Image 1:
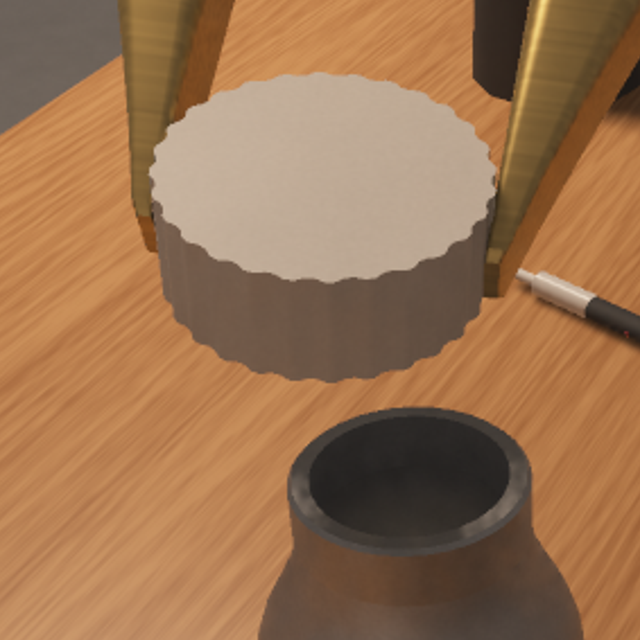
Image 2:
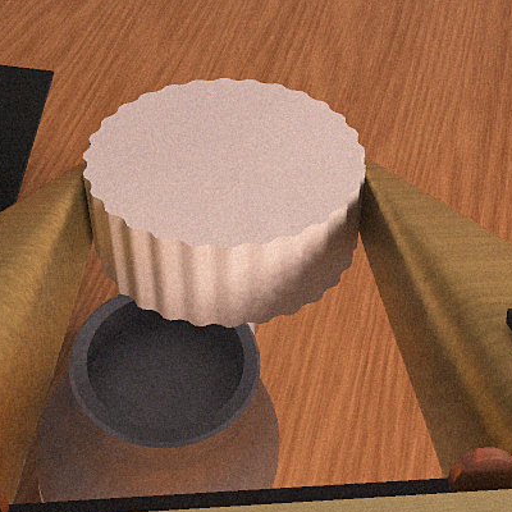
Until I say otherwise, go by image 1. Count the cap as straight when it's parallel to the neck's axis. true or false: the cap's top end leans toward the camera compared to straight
true
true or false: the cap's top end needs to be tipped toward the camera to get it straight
false
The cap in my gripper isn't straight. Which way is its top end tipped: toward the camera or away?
Toward the camera.
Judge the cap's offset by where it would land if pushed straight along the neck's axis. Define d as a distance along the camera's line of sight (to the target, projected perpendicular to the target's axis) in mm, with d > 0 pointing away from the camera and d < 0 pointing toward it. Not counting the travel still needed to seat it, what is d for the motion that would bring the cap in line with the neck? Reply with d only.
1.0
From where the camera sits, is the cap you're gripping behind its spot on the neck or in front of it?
In front
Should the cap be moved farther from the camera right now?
Yes
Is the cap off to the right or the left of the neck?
It's off to the left.
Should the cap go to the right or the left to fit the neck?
It should go to the right.
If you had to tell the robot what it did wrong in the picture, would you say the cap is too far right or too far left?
I'd say it's too far left.
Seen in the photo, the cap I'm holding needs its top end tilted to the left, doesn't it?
Yes
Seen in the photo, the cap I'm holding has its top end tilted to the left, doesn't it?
No
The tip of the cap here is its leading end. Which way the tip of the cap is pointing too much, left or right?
It points too much to the left.
